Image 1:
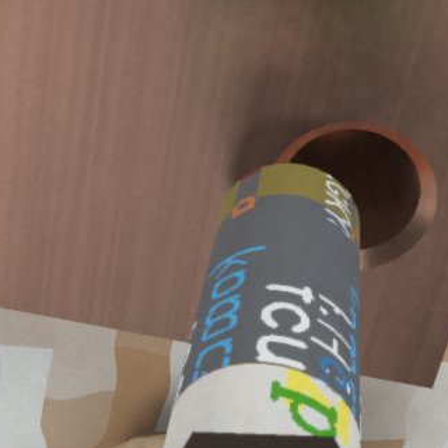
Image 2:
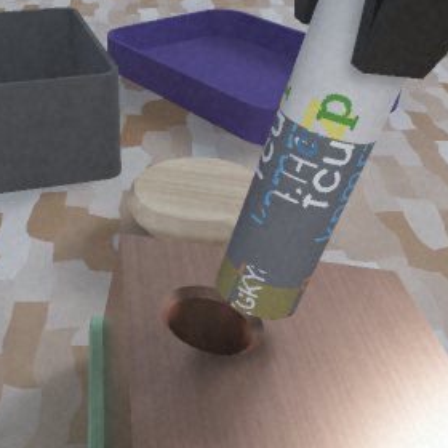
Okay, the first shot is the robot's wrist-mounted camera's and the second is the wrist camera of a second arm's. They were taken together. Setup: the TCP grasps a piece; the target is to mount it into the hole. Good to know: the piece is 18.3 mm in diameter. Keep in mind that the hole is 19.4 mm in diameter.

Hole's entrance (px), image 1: (350,198)
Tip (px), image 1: (289,222)
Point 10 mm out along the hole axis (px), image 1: (354,236)
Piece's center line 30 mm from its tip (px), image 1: (271,375)
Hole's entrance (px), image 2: (212,318)
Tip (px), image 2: (255,294)
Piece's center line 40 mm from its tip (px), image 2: (330,115)
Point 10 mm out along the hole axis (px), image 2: (224,281)
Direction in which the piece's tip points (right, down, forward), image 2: [-0.23, 0.78, 0.58]
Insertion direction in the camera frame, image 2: [-0.19, 0.76, 0.62]
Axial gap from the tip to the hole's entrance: 6.6 mm
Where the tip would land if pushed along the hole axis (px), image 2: (246,317)
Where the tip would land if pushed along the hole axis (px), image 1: (290,198)
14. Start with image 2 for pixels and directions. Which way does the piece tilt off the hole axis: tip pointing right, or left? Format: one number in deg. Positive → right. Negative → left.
-2
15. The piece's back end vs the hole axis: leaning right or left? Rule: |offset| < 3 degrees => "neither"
neither
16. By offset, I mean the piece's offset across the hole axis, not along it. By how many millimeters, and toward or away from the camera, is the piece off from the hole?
4.6 mm away from the camera.
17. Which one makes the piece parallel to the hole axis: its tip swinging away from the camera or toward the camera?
Away
